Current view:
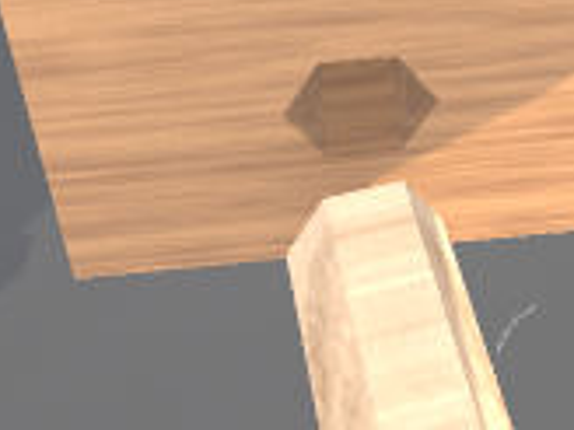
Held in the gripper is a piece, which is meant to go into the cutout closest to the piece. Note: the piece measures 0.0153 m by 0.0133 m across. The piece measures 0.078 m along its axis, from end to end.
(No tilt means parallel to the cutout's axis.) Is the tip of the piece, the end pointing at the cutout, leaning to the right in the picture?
No

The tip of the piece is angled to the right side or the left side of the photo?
It is angled to the left side.

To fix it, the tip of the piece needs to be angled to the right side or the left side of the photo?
It needs to be angled to the right side.

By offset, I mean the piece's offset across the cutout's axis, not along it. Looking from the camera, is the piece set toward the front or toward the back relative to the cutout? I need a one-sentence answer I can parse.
It is set toward the back.

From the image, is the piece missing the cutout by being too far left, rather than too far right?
Yes

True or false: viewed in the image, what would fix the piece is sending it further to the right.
True

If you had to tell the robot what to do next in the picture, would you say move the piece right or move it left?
I'd say move it right.
